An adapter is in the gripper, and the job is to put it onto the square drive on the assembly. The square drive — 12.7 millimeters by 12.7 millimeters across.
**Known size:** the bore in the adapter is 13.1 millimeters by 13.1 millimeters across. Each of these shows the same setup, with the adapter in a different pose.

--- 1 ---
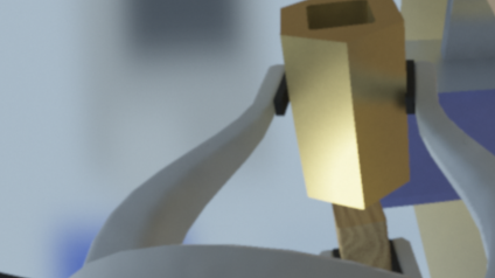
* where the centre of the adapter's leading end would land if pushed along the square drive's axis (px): [360, 217]
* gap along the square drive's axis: 13.7 mm

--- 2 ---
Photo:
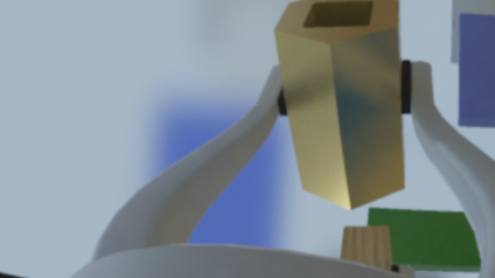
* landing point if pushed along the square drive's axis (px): [365, 242]
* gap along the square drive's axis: 25.7 mm

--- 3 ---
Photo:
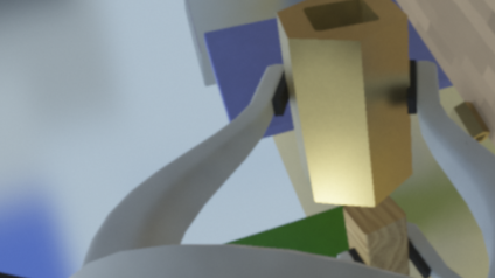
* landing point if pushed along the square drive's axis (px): [361, 216]
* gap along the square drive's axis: 15.4 mm

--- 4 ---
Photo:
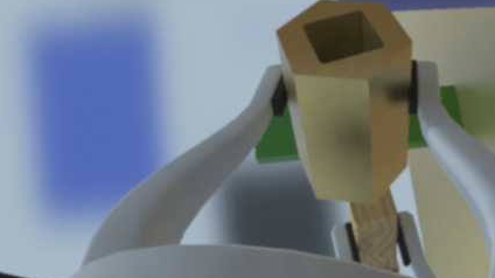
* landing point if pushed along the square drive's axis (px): [356, 211]
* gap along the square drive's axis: 23.0 mm

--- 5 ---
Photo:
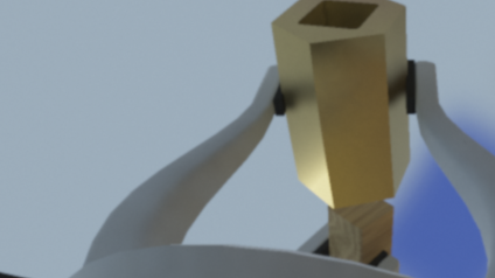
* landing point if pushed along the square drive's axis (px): [354, 211]
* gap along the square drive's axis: 12.6 mm

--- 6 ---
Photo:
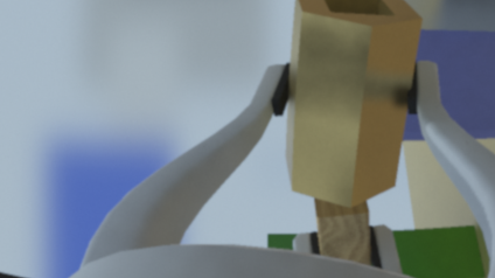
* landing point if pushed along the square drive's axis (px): [340, 198]
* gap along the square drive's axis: 7.9 mm

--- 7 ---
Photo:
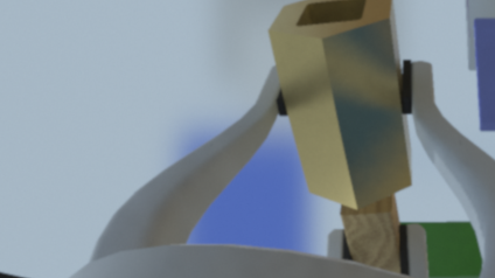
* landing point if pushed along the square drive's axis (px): [367, 196]
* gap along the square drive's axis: 7.9 mm

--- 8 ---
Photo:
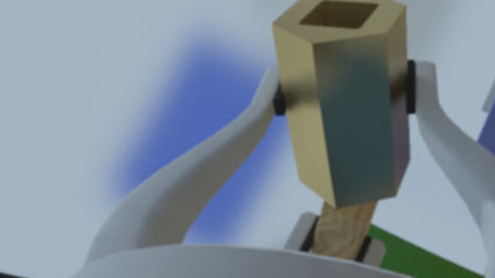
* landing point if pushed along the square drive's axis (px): [343, 212]
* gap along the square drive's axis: 14.5 mm
